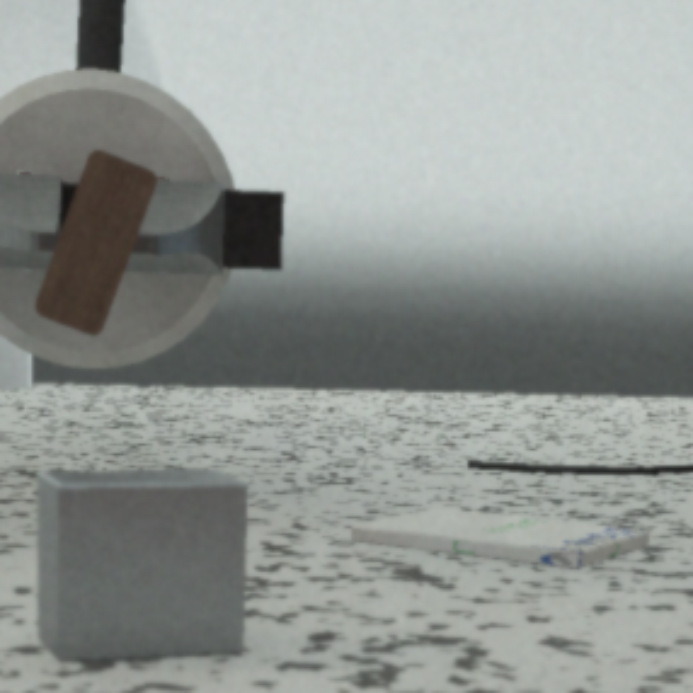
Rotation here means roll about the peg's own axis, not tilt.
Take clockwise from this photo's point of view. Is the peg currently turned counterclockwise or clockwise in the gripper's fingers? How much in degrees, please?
19° clockwise

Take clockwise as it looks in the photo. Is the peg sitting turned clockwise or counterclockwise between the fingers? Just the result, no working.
Clockwise

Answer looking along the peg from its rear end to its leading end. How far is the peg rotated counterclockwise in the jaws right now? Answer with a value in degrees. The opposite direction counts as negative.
19

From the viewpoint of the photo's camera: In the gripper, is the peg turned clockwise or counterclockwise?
Clockwise
